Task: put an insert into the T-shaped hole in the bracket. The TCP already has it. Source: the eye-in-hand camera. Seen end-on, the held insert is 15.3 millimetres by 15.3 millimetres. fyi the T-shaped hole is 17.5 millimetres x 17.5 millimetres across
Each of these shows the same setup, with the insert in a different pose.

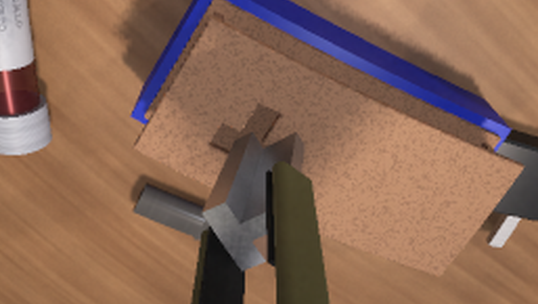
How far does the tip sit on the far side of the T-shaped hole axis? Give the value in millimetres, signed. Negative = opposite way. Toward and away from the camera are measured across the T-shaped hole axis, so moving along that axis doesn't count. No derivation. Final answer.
3.0

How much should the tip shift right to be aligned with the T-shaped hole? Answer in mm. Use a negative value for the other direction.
-5.3

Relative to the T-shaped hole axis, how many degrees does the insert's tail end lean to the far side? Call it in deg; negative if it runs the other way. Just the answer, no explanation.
-9

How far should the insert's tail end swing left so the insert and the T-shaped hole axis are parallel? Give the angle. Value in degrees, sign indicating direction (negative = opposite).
-6
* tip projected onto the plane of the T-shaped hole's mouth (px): (274,143)
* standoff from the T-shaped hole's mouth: 4.3 mm

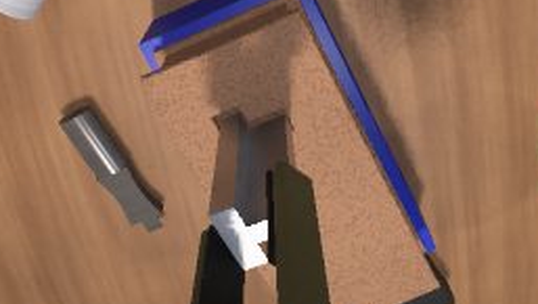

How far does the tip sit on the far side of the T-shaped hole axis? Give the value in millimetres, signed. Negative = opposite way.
0.0

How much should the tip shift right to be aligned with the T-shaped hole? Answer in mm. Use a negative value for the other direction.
-0.9

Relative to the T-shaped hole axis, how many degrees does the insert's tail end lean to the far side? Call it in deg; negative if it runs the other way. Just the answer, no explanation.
0

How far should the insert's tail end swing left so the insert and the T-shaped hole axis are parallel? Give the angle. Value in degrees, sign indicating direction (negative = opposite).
0
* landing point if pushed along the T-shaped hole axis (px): (260,131)
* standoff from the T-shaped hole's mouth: 0.2 mm

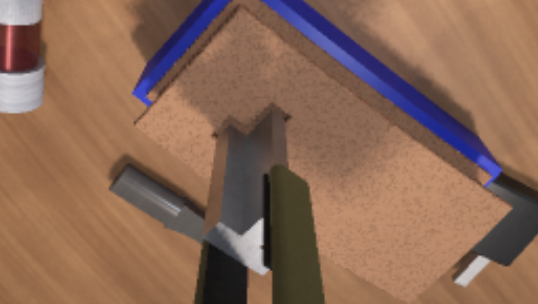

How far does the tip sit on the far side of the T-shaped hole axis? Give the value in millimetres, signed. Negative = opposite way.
0.0

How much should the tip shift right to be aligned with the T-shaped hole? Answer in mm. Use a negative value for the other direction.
0.0

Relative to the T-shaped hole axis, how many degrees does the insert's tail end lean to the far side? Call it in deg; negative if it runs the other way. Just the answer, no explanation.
0

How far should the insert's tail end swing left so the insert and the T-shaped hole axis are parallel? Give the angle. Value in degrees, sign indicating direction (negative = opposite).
0
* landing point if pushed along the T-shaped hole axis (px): (258,132)
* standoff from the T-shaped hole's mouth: 1.5 mm

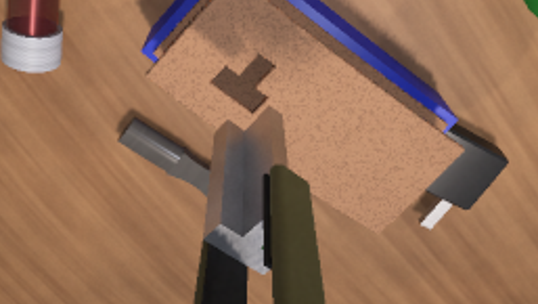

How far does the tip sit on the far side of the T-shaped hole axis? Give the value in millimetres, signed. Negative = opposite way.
-2.2

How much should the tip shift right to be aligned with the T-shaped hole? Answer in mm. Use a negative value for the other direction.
-1.5

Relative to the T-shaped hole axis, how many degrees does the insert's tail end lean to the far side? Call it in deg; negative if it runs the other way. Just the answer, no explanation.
1

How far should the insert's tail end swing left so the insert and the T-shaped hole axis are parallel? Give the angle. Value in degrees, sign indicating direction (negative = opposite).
-1
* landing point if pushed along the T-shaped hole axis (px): (253,73)
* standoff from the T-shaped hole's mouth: 38.2 mm

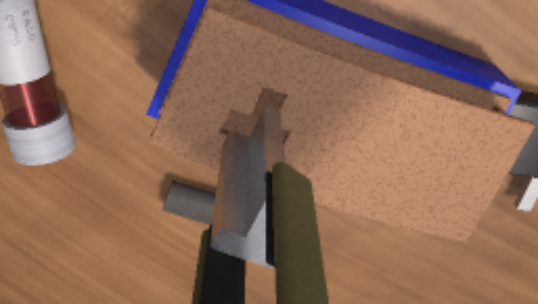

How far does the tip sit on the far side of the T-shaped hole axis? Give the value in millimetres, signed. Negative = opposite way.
-0.2

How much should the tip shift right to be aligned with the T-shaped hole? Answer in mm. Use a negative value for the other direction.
0.4

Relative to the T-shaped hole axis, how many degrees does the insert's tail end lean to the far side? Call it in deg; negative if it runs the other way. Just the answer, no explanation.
0

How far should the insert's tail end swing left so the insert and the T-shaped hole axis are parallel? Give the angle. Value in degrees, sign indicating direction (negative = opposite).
0
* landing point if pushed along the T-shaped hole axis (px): (260,117)
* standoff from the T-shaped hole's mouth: 9.5 mm

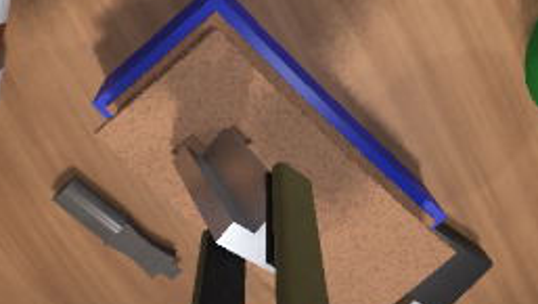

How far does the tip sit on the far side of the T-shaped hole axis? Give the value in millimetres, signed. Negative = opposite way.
-1.2

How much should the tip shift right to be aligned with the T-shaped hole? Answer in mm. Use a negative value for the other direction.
1.3

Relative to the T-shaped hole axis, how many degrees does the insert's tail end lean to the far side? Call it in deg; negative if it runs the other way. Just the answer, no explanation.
-4

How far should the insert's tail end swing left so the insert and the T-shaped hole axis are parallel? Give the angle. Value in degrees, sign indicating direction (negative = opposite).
14
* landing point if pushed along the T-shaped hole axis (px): (213,149)
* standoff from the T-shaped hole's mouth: 2.7 mm
